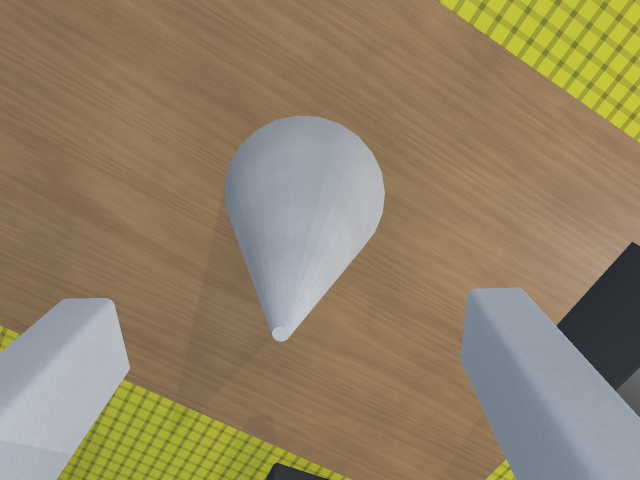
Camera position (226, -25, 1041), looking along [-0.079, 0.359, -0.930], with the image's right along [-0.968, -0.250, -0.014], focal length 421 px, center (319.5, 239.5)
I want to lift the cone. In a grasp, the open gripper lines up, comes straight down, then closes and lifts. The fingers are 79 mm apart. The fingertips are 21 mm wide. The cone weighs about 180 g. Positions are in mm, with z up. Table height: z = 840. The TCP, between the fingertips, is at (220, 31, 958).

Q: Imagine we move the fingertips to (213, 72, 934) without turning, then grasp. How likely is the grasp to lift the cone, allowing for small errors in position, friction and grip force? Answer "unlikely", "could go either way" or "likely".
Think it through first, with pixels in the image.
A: Open fingertips: (167, 401) and (412, 397)
Their height above the table: 94 mm
Way in: clear.
Between the pads: nothing. They close 21 mm to the side of it.
Answer: unlikely

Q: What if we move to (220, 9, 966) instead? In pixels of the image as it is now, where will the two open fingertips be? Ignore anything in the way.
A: (114, 269) and (517, 258)

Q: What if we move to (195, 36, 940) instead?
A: (241, 332) and (523, 326)

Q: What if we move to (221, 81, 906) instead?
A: (170, 362) and (372, 357)

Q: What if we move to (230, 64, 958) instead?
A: (75, 432) and (378, 427)
